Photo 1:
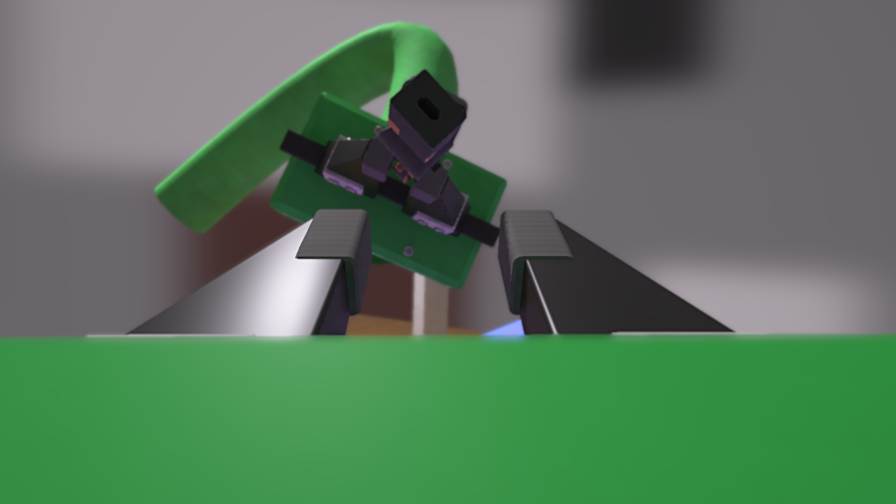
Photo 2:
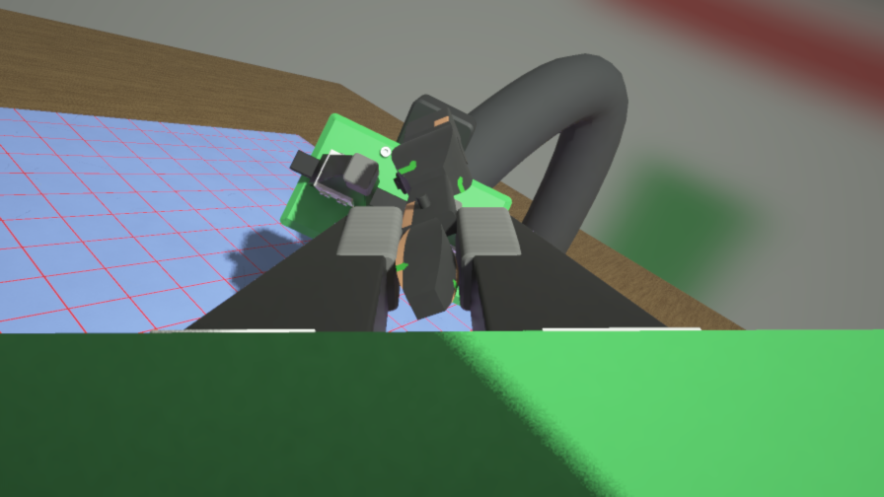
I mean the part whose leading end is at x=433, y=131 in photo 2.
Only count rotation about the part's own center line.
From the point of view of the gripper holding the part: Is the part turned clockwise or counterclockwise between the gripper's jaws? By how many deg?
Counterclockwise, 22°
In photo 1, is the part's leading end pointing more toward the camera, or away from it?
Toward
